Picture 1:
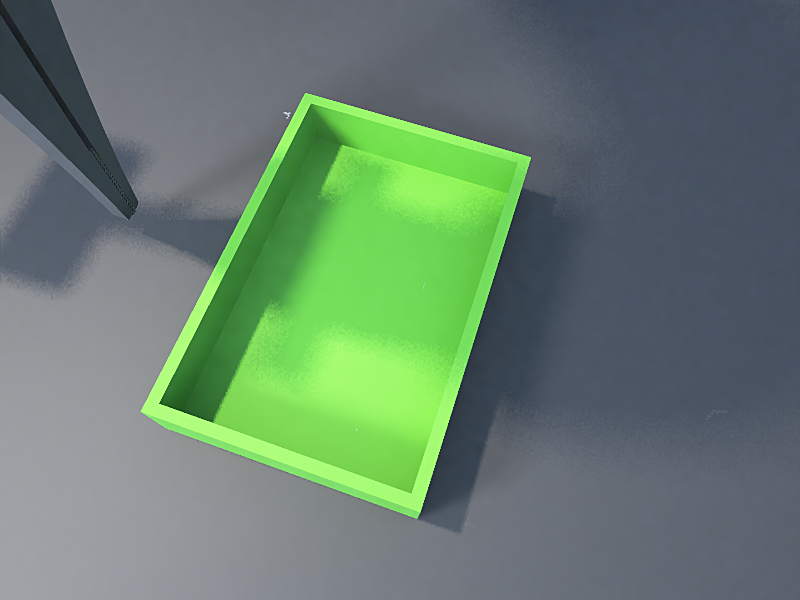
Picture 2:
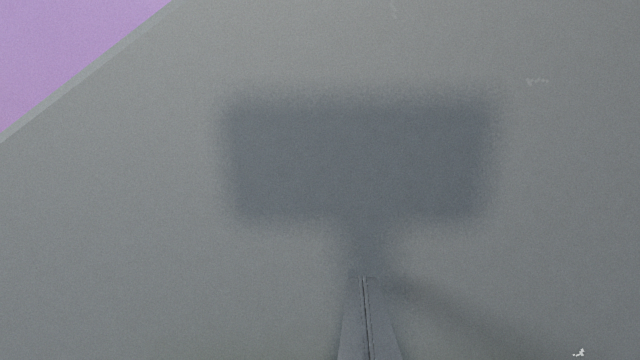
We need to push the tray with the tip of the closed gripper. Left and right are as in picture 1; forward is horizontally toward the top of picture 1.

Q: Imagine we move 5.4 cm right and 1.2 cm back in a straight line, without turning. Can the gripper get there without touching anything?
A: No.
